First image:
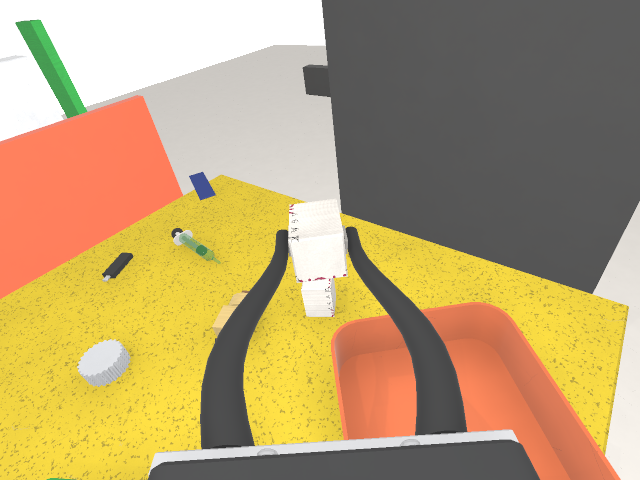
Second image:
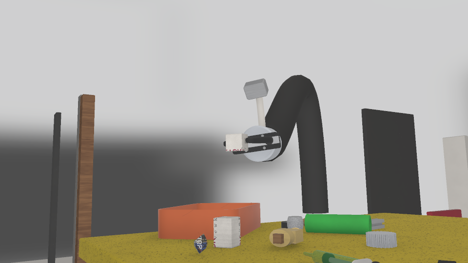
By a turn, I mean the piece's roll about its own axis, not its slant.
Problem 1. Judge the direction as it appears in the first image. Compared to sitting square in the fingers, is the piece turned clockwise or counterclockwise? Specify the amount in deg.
6° counterclockwise
